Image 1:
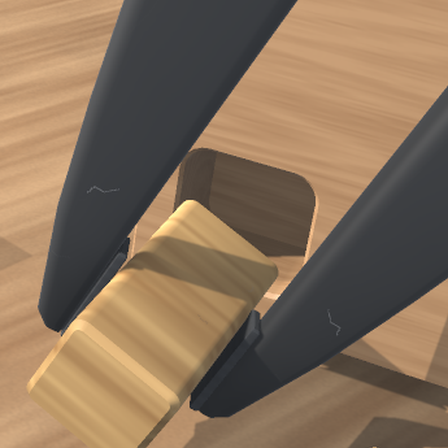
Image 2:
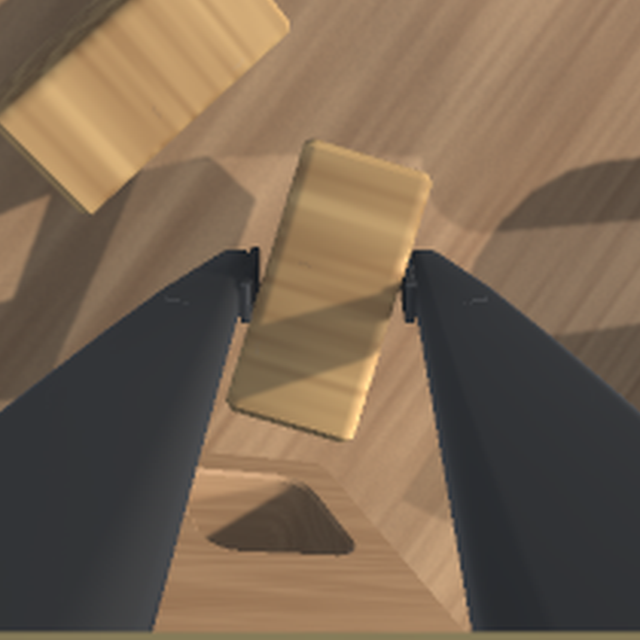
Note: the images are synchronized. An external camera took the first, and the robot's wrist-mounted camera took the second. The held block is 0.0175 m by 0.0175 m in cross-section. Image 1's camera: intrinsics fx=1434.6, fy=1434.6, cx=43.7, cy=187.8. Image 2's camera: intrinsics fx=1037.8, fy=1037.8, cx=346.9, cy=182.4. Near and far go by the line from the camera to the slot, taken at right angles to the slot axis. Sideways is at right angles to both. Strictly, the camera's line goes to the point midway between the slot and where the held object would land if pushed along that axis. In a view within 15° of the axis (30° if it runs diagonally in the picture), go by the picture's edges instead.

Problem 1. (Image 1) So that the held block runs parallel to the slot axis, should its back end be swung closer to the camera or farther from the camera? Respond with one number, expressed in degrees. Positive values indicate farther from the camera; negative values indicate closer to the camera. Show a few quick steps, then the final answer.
Tip at [209, 266]
30 mm back along its center line: [120, 372]
If it were straight, that would be at [131, 365]
The difference has a component of 12.1 px farther from the camera
At about 5.82 px/mm, that's 12.1 / 5.82 = 2.1 mm
Its back end leans asin(2.1 / 30) = 4° that way, so its tip points closer to the camera
Final answer: -4
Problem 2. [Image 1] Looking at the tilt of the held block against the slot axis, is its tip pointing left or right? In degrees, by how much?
1° right
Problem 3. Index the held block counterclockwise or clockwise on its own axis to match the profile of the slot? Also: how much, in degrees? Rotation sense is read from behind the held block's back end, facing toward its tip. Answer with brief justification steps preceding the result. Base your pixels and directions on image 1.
Across its tip, its midline runs from [168, 233] to [250, 299]
Matched to the slot, that would run from [161, 250] to [257, 283]
So it's rolled about 24° clockwise
Final answer: 24° counterclockwise
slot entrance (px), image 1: [241, 224]
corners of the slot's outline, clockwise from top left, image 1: [186, 145], [318, 183], [294, 302], [169, 262]
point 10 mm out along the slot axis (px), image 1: [219, 252]
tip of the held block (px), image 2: [288, 411]
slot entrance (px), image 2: [260, 509]
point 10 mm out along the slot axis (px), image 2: [280, 442]
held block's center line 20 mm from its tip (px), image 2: [331, 272]
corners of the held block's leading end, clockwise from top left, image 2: [238, 381], [340, 411], [344, 444], [229, 410]
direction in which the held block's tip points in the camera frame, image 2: [-0.29, 0.96, 0.04]
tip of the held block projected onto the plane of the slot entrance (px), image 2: [260, 508]
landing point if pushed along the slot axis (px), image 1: [240, 225]
